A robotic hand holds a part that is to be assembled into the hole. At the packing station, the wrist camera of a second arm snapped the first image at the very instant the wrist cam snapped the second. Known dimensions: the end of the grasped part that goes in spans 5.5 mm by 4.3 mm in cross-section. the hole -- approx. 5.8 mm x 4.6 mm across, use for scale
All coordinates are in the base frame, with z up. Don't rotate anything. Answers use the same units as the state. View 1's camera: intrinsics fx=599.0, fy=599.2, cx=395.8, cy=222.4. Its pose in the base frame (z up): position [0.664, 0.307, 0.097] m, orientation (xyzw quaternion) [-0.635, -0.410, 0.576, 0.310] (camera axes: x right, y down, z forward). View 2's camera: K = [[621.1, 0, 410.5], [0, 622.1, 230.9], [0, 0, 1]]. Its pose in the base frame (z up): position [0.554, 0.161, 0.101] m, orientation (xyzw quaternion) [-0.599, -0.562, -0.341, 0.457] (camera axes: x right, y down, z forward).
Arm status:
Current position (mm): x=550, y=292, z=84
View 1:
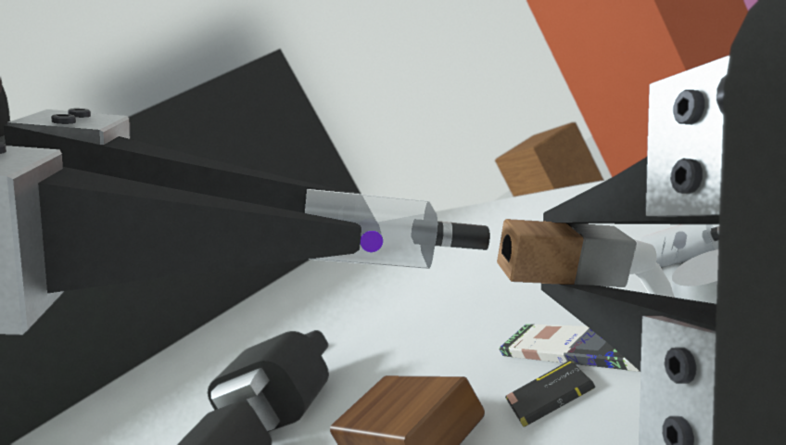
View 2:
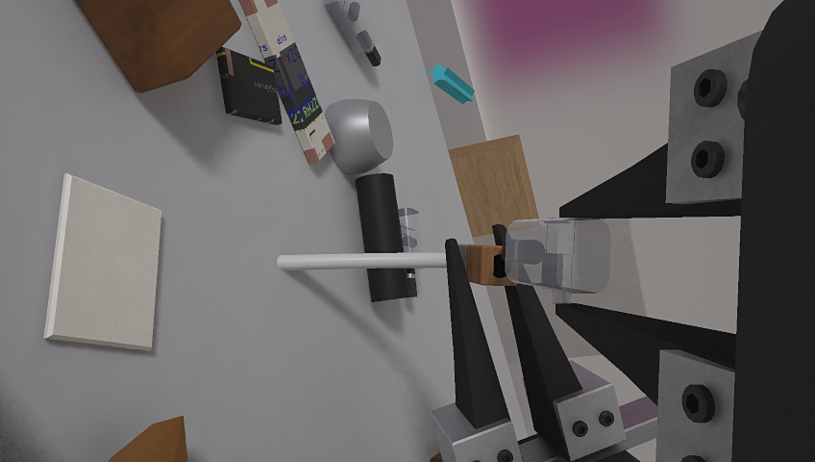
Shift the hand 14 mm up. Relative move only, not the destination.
x=0, y=0, z=14
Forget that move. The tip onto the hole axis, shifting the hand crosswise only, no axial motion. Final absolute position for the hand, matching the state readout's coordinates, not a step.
x=554, y=292, z=83
